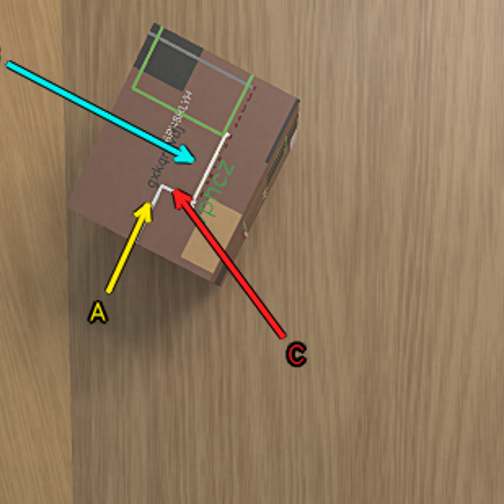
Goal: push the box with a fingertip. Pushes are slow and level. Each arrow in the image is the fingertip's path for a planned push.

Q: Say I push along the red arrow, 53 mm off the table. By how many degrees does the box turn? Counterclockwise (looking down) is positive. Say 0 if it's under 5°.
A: -32
